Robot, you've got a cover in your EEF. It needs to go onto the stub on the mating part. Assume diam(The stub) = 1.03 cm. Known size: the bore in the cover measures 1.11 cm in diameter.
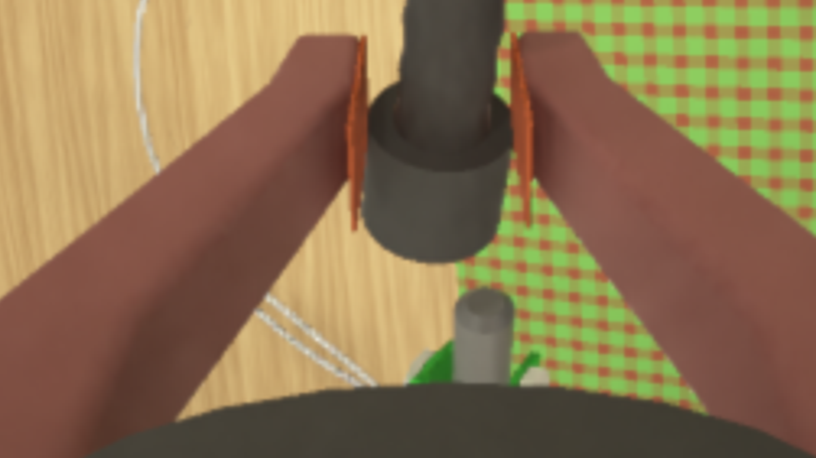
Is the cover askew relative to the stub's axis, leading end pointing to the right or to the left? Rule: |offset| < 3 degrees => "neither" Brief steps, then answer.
Leading end at (430, 214)
30 mm back along its center line: (448, 63)
If it were straight, that would be at (429, 65)
The difference has a component of 18.8 px to the right
At about 7.32 px/mm, that's 18.8 / 7.32 = 2.6 mm
Its tail end leans asin(2.6 / 30) = 5° that way, so its leading end points to the left
=> Left
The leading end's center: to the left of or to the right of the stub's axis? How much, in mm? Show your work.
Leading end at (430, 214), stub at (485, 302)
Gap along the axis ≈ 21.4 mm
Pushed straight on, it lands at (431, 299)
Its miss has a component of 54.3 px to the left
Scale that way ≈ 6.07 px/mm
Offset = 54.3 / 6.07 = 8.9 mm
=> Left, 8.9 mm
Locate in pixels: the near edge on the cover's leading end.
(428, 265)
